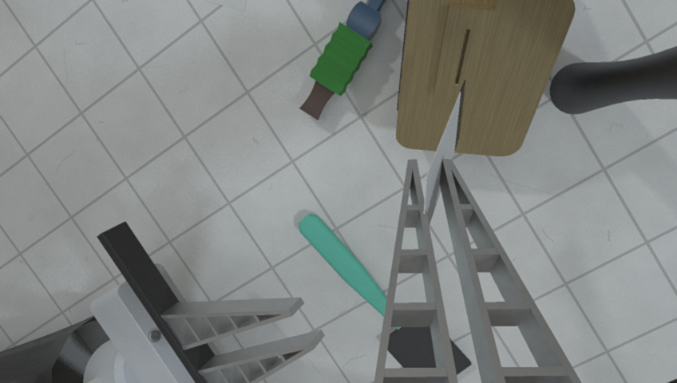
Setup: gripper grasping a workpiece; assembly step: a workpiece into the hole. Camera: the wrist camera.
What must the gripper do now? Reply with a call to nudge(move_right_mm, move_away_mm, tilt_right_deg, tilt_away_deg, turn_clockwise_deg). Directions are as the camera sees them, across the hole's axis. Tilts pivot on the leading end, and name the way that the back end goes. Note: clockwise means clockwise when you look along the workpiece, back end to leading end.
nudge(1.4, -6.6, 10, 14, 6)
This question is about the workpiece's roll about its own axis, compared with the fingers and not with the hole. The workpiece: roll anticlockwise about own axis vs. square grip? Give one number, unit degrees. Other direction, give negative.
3
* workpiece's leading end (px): (462, 109)
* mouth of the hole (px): (462, 58)
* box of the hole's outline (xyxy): [454, 29, 470, 84]
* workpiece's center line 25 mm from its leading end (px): (448, 145)
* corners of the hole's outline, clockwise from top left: (466, 29), (470, 29), (458, 84), (454, 84)
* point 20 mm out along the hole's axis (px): (464, 90)
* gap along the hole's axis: 2.1 cm
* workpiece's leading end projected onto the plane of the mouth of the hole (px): (459, 74)
